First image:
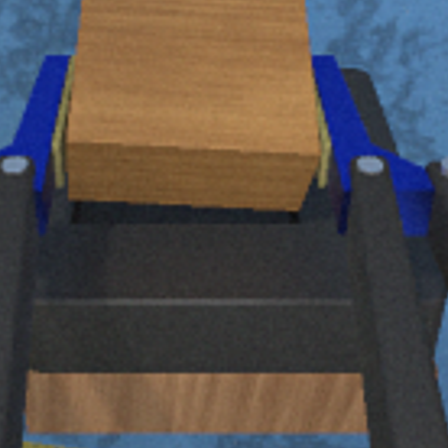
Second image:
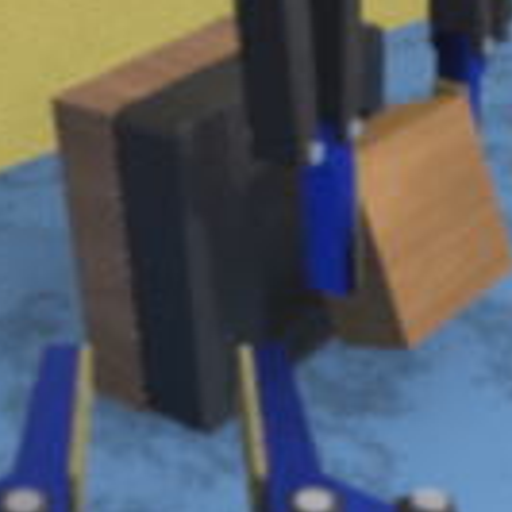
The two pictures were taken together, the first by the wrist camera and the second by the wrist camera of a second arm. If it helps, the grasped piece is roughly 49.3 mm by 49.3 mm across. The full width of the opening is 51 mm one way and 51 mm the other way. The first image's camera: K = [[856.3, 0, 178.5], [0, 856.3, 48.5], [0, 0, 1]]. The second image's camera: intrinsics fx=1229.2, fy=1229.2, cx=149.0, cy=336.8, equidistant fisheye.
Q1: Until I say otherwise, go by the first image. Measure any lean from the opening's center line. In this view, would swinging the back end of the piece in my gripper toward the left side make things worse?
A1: No
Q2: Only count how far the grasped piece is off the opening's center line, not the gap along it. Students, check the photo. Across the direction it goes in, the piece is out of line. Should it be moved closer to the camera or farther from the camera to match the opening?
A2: Farther
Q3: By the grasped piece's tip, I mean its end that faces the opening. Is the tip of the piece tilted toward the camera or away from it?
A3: away
